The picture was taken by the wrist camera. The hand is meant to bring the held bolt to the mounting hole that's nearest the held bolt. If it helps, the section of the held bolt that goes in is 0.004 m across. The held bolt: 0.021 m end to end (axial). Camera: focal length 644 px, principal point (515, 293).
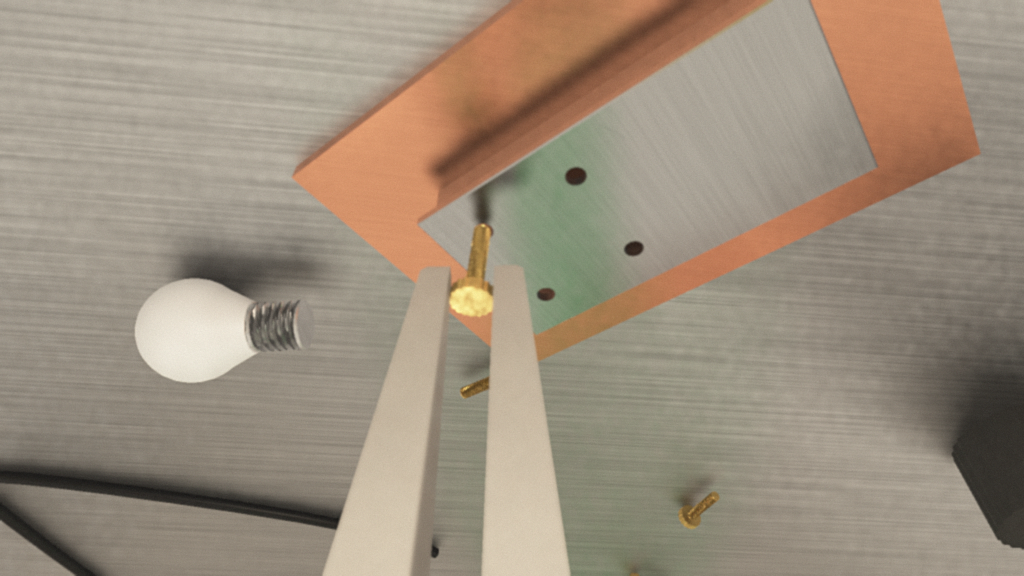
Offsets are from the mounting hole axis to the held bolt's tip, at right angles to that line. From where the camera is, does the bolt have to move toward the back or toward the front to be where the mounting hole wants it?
back
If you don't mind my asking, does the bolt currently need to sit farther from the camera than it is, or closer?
farther
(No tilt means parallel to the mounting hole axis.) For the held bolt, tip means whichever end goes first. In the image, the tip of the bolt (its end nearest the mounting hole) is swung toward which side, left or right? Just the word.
right
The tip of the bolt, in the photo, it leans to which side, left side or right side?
right
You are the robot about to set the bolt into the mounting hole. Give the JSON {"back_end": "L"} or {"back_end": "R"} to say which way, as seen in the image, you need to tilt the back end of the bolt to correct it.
{"back_end": "R"}
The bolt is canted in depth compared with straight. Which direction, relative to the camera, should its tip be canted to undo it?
Away from the camera
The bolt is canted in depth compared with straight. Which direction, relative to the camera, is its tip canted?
Toward the camera
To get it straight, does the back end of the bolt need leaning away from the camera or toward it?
Toward the camera
